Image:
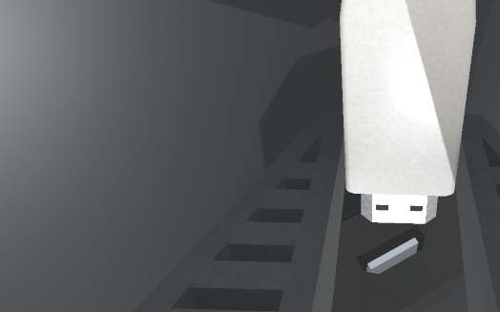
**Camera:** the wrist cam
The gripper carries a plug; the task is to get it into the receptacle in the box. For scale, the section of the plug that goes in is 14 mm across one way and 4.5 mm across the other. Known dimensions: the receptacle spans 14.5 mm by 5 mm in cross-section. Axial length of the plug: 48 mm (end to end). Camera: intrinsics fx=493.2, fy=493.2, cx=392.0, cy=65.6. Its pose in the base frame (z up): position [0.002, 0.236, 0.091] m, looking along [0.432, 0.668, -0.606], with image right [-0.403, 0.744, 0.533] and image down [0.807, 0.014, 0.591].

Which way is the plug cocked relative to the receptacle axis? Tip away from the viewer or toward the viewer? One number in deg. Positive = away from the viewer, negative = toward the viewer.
-8
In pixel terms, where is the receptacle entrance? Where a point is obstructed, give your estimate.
(393, 250)
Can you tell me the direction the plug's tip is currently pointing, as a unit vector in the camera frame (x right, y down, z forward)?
[-0.02, 0.84, 0.53]
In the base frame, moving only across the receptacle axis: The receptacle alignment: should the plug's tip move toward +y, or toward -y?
-y
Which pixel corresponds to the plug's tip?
(398, 214)
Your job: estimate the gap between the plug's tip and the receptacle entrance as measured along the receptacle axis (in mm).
10 mm
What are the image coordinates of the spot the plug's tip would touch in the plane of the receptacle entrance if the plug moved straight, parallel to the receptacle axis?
(393, 240)
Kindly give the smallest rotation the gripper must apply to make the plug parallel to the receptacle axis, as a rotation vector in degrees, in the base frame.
[-4, 9, 2]
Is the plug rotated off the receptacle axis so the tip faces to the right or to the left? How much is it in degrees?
right, 5 deg
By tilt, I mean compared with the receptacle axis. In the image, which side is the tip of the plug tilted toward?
Right
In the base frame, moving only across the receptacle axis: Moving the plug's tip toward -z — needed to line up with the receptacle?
no
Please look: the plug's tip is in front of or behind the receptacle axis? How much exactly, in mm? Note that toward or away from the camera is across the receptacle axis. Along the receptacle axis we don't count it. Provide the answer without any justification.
behind, 2 mm
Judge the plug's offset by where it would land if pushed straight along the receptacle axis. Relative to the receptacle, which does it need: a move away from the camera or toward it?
toward
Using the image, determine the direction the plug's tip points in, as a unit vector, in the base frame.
[0.92, 0.35, 0.16]
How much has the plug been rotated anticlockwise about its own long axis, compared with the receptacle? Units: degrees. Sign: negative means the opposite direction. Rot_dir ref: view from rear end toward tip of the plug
-34
